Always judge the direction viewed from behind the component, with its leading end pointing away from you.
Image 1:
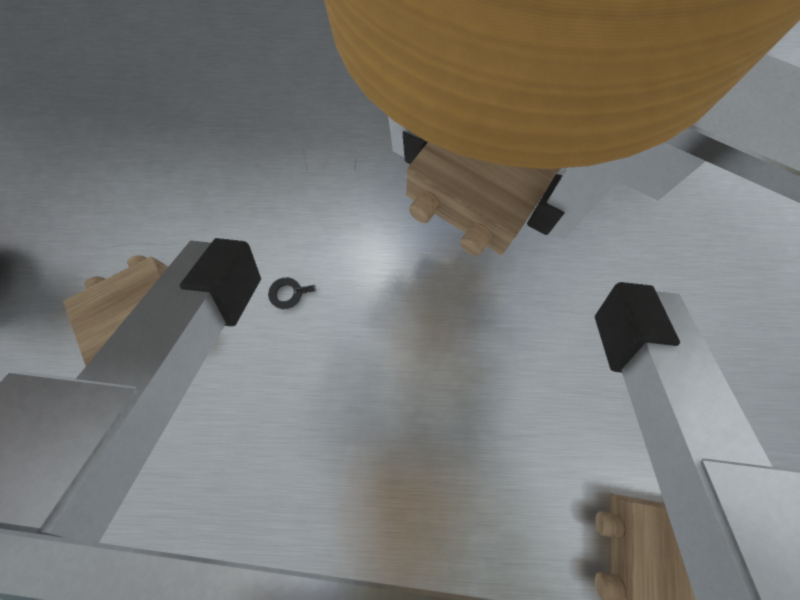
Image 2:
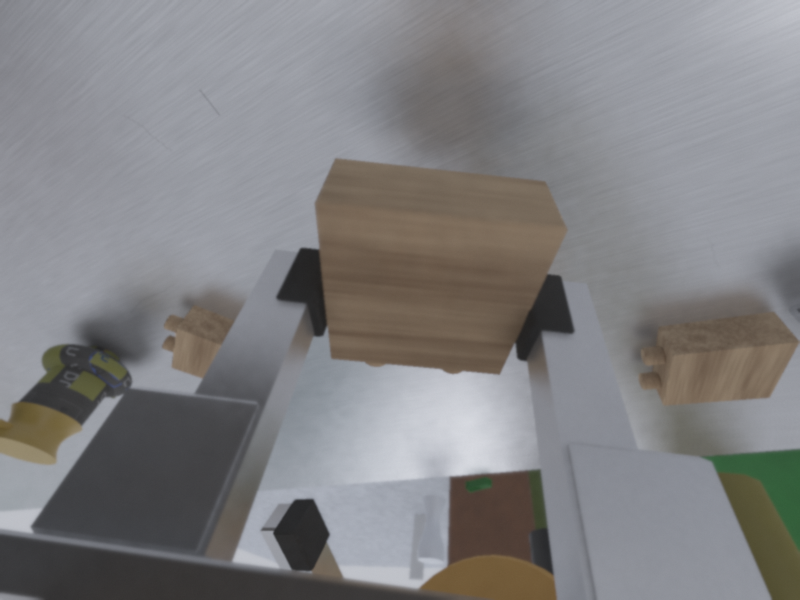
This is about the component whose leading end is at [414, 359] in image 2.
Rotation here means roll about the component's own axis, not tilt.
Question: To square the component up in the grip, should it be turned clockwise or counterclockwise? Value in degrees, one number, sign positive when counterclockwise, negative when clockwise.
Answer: -3.3
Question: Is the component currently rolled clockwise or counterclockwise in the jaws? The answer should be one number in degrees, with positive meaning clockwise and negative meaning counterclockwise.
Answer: -3.3
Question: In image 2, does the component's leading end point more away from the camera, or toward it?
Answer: Away
